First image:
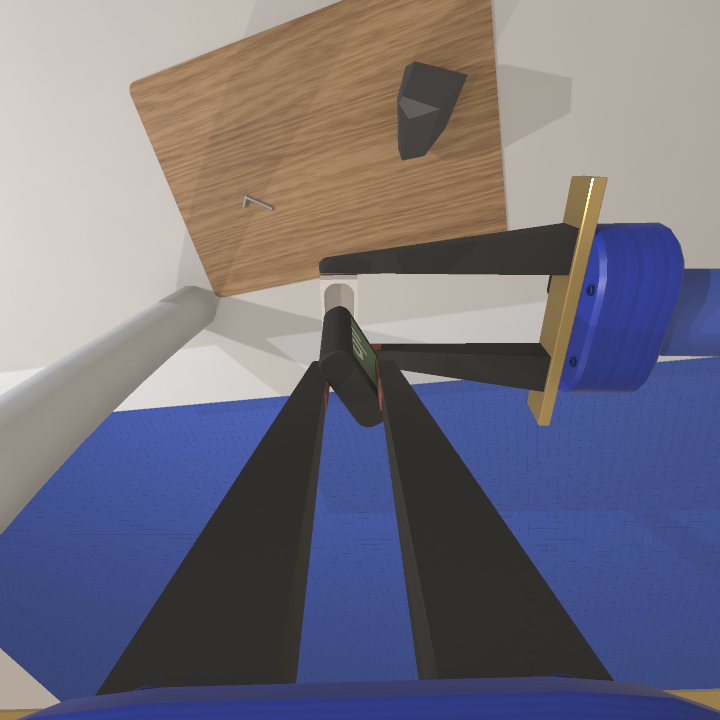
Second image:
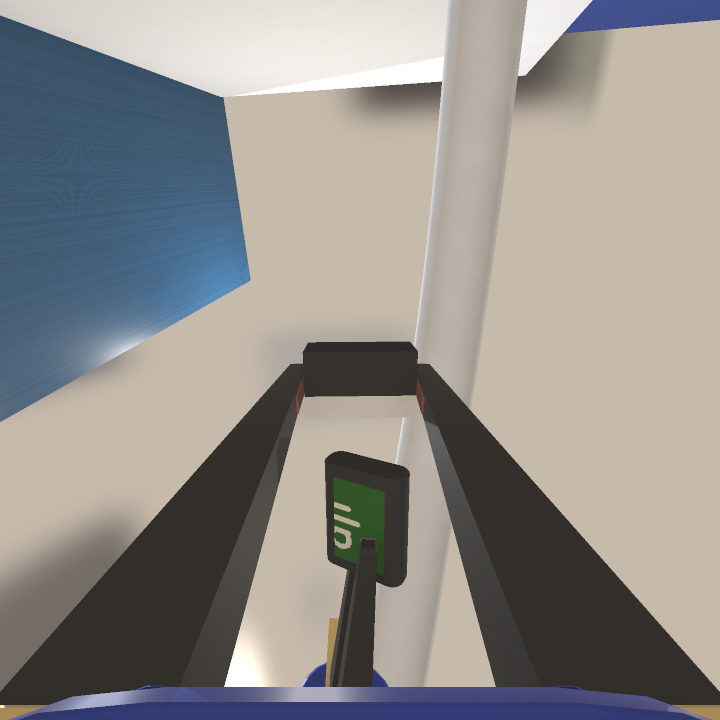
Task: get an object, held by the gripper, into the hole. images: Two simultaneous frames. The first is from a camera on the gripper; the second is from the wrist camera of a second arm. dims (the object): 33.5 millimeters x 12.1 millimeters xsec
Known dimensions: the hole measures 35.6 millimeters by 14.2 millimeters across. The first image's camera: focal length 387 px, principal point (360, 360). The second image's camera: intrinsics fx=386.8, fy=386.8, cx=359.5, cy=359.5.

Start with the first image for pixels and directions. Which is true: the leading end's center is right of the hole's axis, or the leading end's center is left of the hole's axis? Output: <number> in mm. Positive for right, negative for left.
5.1
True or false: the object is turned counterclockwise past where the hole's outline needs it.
True
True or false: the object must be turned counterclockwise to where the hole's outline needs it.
False
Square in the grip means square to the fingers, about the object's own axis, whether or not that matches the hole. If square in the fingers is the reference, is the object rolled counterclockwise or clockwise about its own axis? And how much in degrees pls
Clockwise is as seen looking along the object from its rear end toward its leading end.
30° counterclockwise
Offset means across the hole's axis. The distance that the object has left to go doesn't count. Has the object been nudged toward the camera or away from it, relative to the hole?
Away from it
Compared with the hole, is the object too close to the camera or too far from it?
Too far
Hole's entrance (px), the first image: (339, 318)
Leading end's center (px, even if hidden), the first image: (351, 339)
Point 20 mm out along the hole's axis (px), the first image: (339, 335)
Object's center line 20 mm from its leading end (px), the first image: (352, 359)
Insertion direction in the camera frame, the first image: [-0.04, -0.45, 0.89]
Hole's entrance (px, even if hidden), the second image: (360, 409)
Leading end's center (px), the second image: (365, 464)
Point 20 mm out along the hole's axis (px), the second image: (360, 457)
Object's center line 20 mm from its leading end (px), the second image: (365, 511)
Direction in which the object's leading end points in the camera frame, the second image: [0.00, -0.97, -0.23]
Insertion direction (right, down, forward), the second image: [0.00, -0.97, -0.23]
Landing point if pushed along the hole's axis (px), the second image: (365, 414)
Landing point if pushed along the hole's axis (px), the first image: (350, 322)
